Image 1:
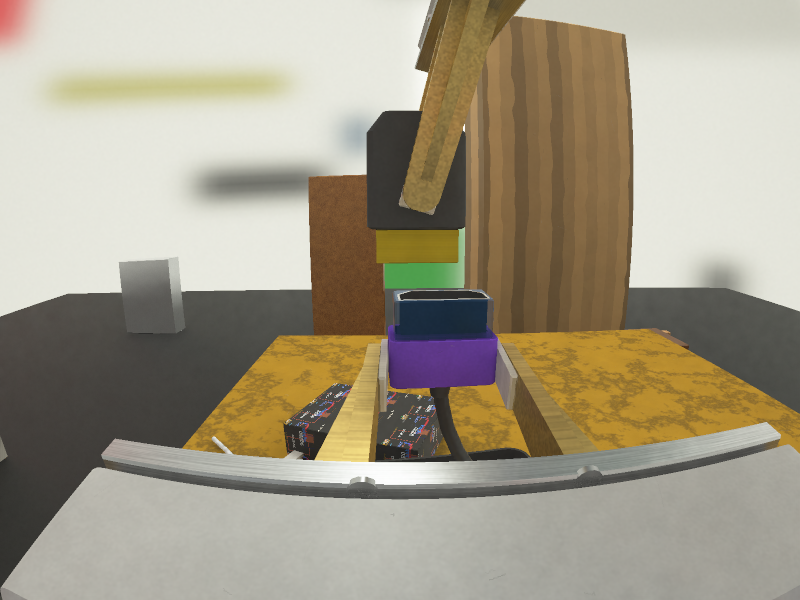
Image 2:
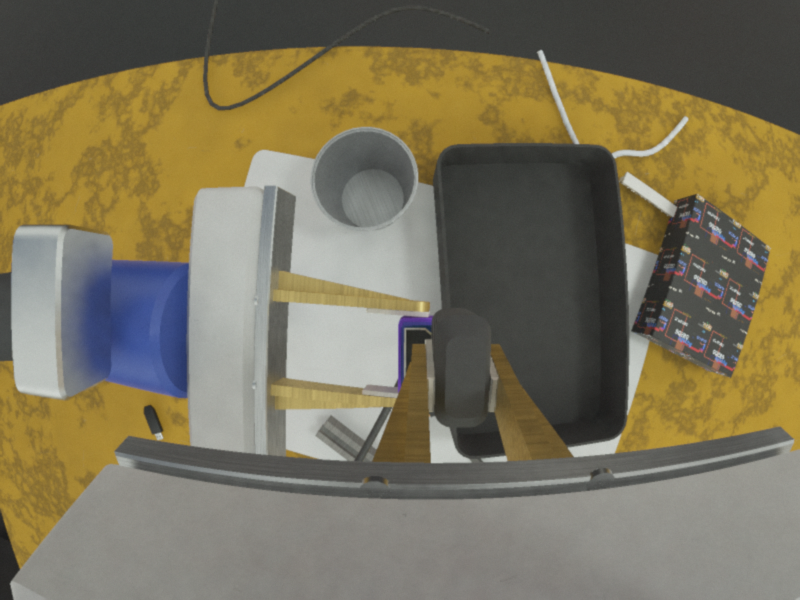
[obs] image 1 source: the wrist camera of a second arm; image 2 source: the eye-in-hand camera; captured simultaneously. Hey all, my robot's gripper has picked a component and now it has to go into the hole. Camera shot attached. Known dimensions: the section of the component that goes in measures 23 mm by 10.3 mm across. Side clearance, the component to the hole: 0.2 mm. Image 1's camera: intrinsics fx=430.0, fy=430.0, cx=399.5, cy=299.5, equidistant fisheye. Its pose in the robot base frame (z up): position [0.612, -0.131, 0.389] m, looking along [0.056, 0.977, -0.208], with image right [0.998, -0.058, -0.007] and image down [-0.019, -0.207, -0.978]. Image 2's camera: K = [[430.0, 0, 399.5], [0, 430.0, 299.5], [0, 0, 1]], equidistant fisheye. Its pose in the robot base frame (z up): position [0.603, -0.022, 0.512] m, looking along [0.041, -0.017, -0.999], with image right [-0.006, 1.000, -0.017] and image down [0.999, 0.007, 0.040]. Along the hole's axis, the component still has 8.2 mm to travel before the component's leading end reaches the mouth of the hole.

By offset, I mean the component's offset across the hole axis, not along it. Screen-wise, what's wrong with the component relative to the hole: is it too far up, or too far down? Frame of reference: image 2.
It's too far up on the screen.

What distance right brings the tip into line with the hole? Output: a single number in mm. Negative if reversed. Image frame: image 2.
-9.3

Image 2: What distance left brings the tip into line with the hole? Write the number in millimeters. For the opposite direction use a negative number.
9.3
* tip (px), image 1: [416, 260]
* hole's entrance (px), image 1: [441, 294]
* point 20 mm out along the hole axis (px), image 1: [442, 221]
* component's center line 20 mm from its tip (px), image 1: [416, 191]
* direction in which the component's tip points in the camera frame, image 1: [0.01, 0.97, 0.23]
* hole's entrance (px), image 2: [421, 363]
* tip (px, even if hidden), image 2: [450, 349]
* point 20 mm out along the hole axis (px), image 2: [422, 375]
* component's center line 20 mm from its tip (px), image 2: [456, 360]
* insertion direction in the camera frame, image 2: [0.03, -0.04, 1.00]
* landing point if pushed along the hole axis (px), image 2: [448, 345]
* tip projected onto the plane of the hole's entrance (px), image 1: [416, 288]

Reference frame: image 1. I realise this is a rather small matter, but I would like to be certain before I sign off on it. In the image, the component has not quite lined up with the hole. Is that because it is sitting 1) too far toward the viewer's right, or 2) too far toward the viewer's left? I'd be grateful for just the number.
2

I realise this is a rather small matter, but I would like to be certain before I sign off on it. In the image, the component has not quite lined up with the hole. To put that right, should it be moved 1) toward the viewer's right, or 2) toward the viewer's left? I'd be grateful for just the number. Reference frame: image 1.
1
